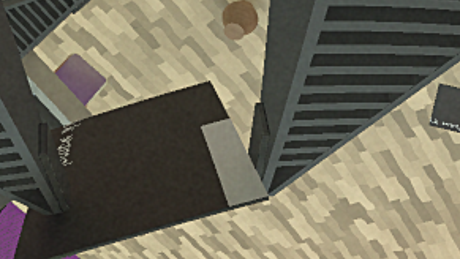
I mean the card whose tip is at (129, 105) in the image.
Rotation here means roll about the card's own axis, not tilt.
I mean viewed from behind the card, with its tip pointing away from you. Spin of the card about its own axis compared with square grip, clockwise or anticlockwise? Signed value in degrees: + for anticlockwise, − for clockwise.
+12
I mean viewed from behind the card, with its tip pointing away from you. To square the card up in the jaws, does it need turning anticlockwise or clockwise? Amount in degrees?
clockwise, 12°
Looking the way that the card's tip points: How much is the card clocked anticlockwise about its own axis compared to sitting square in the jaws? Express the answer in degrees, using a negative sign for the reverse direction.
+12
